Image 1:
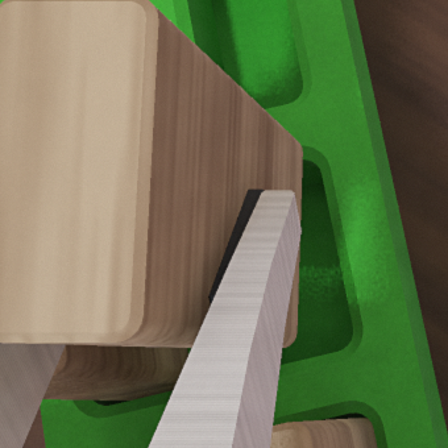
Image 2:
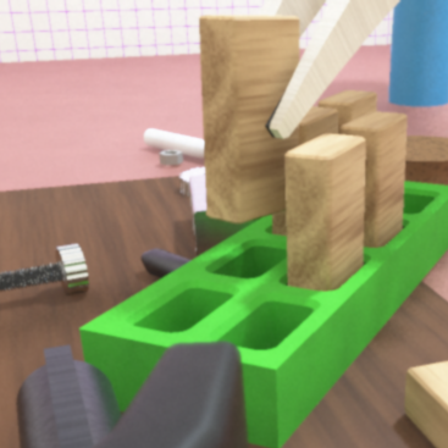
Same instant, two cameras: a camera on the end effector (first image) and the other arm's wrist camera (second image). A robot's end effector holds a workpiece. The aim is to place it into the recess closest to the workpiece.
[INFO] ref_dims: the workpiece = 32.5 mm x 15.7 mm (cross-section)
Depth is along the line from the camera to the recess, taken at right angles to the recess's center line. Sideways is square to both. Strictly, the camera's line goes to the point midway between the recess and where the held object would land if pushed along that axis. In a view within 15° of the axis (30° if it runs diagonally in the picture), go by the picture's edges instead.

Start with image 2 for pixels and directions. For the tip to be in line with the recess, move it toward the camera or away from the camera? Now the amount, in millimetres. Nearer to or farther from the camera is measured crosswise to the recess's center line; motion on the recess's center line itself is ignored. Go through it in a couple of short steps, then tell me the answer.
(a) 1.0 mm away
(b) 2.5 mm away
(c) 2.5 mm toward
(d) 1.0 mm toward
Image 2: tip at x=253, y=211, recess at x=253, y=257
Image 1: tip at x=250, y=241, recess at x=284, y=259
Let g be the gap along the axis, d the offset away from image 2's camera, and s the offset to the right in image 2
s ≈ 0.7 mm
In image 2 it looks 15.5 mm out along the axis: 0.94 g + 0.34 d = 15.5
In image 1 it looks 5.8 mm out along the axis: 0.28 g - 0.91 d + 0.29 s = 5.8
Solving: g = 16.8 mm, d = -1.0 mm
Answer: a
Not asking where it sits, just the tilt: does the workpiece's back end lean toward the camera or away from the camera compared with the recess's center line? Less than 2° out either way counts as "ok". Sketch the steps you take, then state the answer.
If it were straight, the workpiece would be seen about 73° from end-on
It's seen about 76° from end-on
Its back end leans 76 - 73 = 3° away from the camera, so its tip points toward the camera
Answer: away
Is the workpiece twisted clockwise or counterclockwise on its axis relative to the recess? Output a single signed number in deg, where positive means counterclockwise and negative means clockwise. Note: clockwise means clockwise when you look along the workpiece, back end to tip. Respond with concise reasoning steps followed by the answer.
Across its tip, its midline runs from x=238, y=208 to x=269, y=215
Matched to the recess, that would run from x=235, y=209 to x=271, y=214
So it's rolled about 13° clockwise
Answer: -13
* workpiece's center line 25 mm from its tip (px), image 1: x=195, y=219
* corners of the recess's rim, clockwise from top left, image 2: x=207, y=270, x=254, y=239, x=296, y=245, x=252, y=277
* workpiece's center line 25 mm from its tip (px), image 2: x=252, y=137
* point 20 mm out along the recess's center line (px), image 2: x=251, y=202
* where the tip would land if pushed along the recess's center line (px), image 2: x=255, y=258
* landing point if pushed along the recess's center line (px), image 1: x=278, y=258
